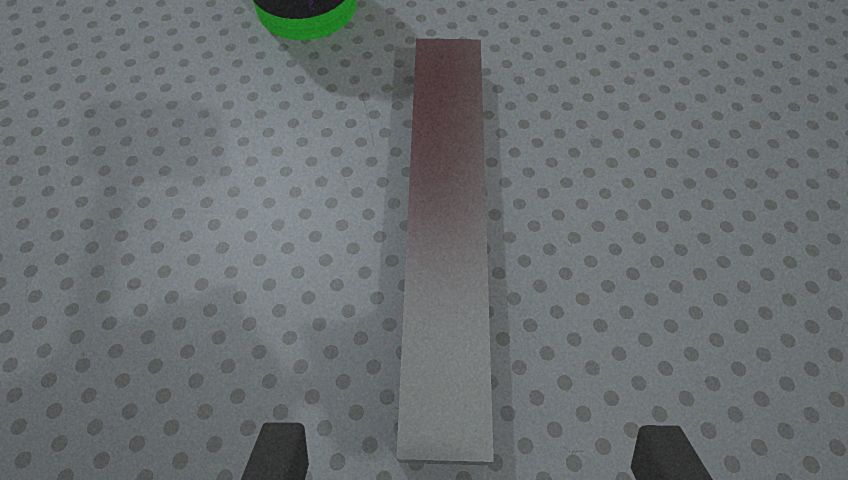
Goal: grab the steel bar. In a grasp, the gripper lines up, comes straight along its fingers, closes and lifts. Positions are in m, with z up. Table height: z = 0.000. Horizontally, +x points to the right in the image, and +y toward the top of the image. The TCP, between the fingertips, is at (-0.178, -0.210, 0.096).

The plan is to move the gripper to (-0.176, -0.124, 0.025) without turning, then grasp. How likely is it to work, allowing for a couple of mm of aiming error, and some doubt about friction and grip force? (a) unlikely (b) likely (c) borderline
c

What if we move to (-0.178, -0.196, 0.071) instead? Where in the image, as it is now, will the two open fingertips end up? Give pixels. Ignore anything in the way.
(330, 398) and (592, 400)

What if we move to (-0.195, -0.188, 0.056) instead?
(286, 382) and (519, 384)

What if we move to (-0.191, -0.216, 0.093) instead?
(246, 474) and (572, 477)

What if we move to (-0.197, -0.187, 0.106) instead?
(223, 330) and (546, 332)
